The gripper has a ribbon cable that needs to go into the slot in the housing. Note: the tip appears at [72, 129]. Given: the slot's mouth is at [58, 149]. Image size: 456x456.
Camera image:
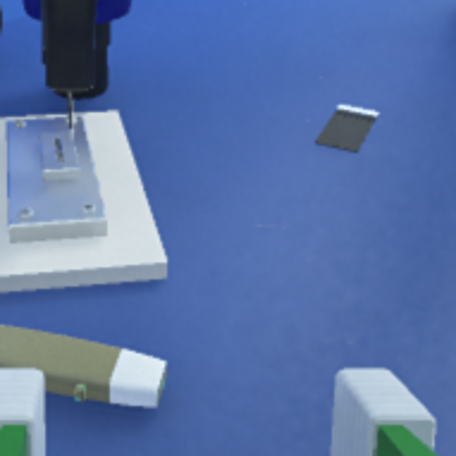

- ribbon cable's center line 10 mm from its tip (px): [69, 103]
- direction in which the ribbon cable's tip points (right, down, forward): [0.08, 0.88, 0.48]
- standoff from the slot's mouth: 7.8 mm
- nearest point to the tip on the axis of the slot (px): [57, 130]
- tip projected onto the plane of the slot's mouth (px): [73, 149]
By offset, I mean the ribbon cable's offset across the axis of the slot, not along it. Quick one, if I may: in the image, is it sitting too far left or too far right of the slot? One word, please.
right
